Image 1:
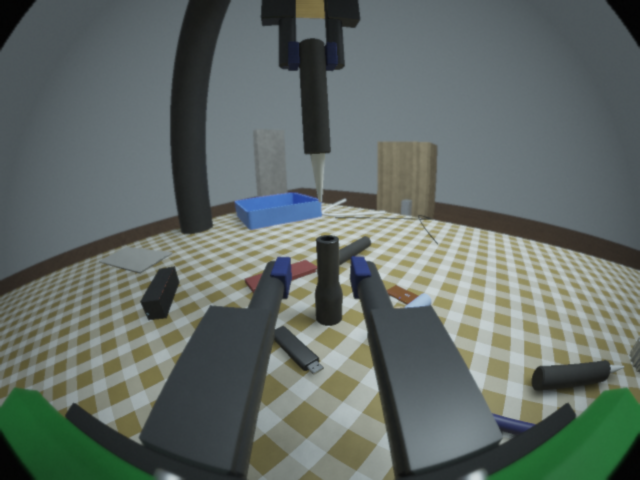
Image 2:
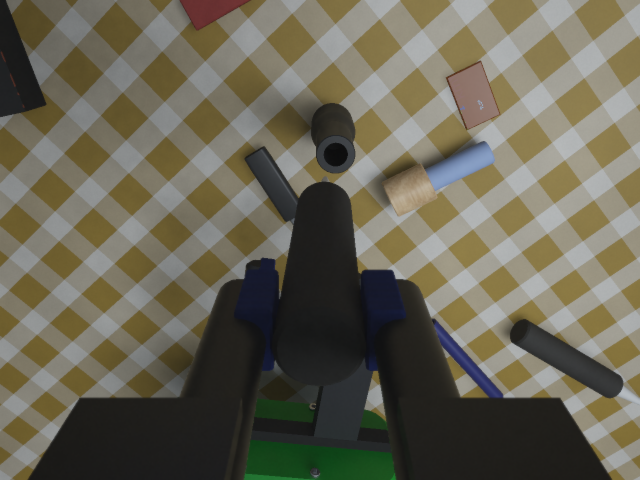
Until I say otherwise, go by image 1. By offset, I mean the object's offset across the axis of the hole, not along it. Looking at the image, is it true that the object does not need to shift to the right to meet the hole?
No
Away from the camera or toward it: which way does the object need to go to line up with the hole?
away
